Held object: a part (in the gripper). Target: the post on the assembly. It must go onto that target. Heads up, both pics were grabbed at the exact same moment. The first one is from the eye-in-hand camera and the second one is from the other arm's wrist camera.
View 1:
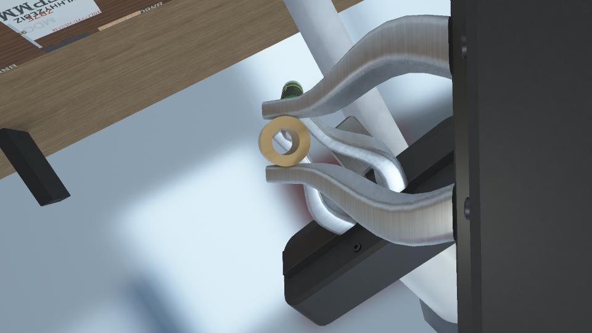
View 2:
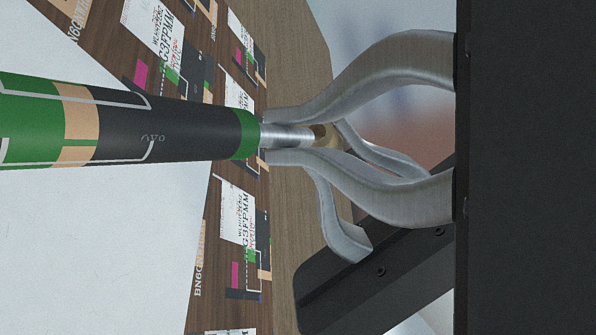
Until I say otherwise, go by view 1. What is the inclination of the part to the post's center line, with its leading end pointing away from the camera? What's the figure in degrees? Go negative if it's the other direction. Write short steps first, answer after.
Leading end at (280, 142)
10 mm back along its center line: (283, 141)
If it were straight, that would be at (279, 150)
The difference has a component of 8.3 px towards the camera
At about 2.6 px/mm, that's 8.3 / 2.6 = 3.2 mm
Its back end leans asin(3.2 / 10) = 19° that way, so its leading end points away from the camera
So: 19
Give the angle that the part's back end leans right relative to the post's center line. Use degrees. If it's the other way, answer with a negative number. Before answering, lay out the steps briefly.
Leading end at (280, 142)
10 mm back along its center line: (283, 141)
If it were straight, that would be at (279, 150)
The difference has a component of 3.6 px right
At about 2.73 px/mm, that's 3.6 / 2.73 = 1.3 mm
Its back end leans asin(1.3 / 10) = 7° that way, so its leading end points left
So: 7
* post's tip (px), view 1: (291, 133)
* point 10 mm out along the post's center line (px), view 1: (291, 140)
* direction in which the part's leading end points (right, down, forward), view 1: [-0.16, -0.05, 0.98]
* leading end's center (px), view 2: (316, 132)
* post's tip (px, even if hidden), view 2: (307, 137)
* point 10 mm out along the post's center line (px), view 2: (318, 138)
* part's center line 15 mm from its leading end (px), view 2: (325, 143)
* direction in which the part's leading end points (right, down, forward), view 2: [-0.37, -0.28, -0.89]
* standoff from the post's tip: 14.2 mm
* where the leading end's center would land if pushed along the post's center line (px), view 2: (301, 131)
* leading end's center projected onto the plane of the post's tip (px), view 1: (281, 132)
